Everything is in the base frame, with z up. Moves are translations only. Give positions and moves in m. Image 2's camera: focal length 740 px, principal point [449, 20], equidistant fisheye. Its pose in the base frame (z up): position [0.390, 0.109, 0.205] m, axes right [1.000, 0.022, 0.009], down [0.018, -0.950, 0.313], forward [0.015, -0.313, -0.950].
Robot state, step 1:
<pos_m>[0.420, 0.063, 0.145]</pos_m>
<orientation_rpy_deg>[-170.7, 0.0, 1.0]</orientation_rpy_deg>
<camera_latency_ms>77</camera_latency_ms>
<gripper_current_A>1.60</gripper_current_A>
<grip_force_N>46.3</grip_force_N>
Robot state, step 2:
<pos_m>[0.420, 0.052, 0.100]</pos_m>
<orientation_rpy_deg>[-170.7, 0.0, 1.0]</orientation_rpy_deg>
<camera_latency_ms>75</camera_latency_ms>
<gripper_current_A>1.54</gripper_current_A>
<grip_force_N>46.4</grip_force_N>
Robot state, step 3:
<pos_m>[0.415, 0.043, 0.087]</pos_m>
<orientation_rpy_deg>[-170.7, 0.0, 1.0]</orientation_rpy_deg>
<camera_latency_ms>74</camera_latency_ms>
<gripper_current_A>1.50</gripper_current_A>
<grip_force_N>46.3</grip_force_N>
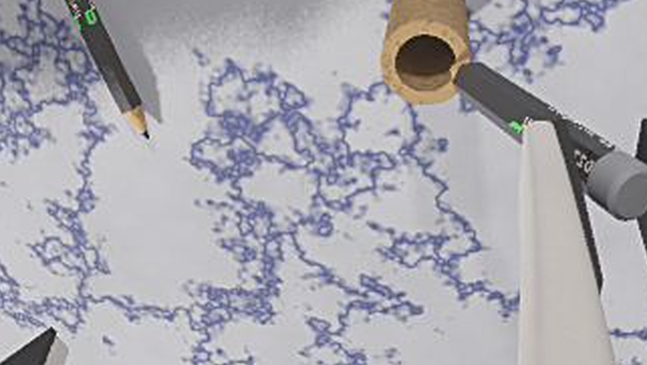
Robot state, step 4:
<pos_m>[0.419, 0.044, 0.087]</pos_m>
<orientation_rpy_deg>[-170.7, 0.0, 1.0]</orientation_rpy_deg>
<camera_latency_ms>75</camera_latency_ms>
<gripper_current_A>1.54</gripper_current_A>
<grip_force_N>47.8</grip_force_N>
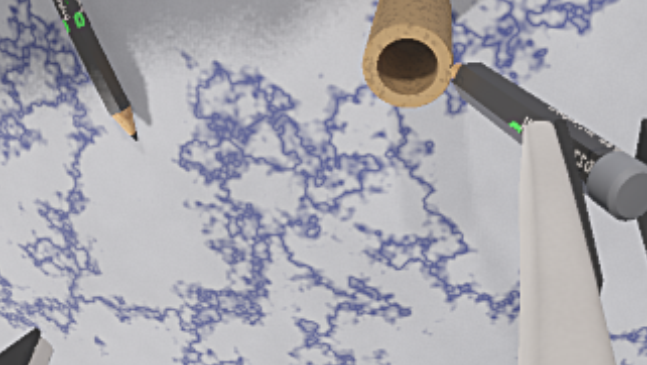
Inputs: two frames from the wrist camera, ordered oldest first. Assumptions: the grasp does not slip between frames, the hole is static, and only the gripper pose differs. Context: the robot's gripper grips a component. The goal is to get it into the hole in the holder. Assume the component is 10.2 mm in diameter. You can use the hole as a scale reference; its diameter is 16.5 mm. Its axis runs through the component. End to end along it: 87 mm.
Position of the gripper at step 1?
[0.420, 0.063, 0.145]
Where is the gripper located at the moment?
[0.419, 0.044, 0.087]
